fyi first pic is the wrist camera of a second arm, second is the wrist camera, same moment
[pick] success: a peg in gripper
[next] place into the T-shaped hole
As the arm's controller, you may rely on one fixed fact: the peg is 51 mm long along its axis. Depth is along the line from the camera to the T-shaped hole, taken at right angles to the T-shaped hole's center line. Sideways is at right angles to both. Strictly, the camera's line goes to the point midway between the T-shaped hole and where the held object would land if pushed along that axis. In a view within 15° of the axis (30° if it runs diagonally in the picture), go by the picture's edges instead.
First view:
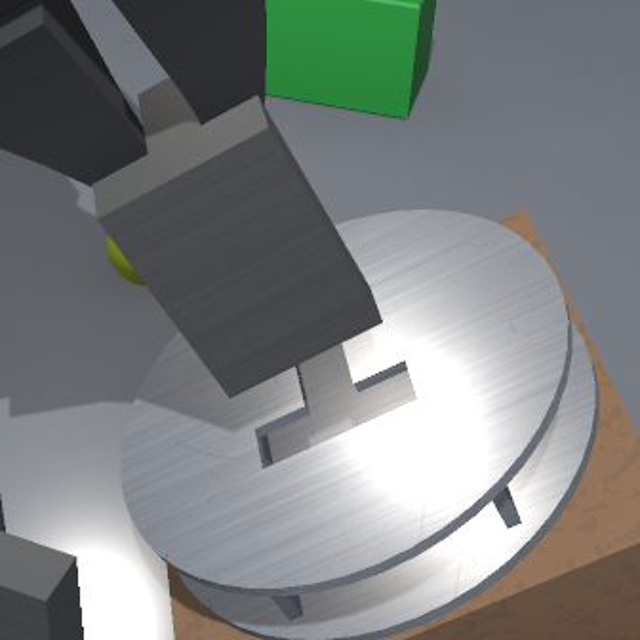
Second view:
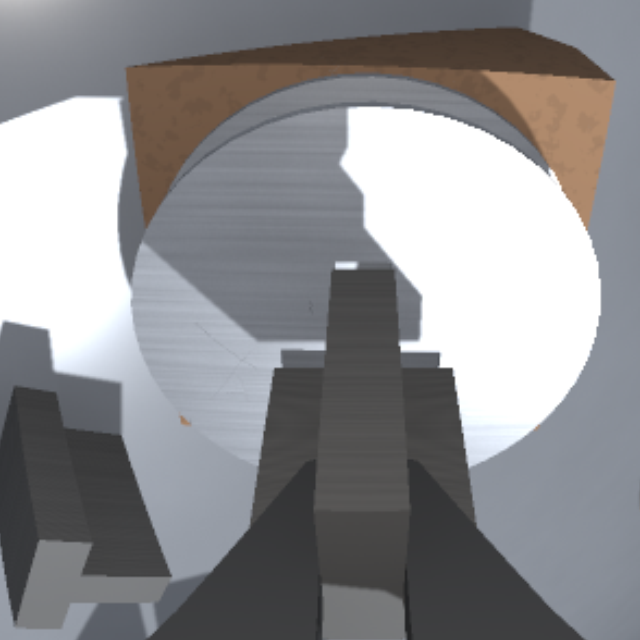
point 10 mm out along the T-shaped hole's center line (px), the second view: (361,362)
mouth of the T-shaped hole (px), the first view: (324,378)
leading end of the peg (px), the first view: (290,309)
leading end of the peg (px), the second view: (363,346)

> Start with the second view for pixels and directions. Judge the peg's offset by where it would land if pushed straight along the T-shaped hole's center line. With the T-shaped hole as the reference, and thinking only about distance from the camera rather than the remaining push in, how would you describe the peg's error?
Closer to the camera than the target

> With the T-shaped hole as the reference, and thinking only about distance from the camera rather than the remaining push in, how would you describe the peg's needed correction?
Further from the camera
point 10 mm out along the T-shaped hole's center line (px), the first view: (305,348)

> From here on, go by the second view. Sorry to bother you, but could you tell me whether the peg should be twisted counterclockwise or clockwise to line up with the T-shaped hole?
Clockwise

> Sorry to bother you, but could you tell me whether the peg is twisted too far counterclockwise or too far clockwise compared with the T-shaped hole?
Counterclockwise

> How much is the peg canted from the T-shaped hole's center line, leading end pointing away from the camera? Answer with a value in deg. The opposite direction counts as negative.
0

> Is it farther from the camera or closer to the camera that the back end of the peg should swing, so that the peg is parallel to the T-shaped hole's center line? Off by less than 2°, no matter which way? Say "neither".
neither
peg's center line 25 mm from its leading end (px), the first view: (236,225)
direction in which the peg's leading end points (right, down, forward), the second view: [-0.01, -0.51, 0.86]
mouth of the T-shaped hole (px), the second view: (361,332)
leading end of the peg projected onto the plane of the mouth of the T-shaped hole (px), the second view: (363,301)
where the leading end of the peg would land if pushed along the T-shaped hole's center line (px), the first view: (319,354)

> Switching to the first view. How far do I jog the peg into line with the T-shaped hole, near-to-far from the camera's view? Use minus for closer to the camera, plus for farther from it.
-7.9 mm

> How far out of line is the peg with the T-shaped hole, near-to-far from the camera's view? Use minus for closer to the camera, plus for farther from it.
+7.9 mm
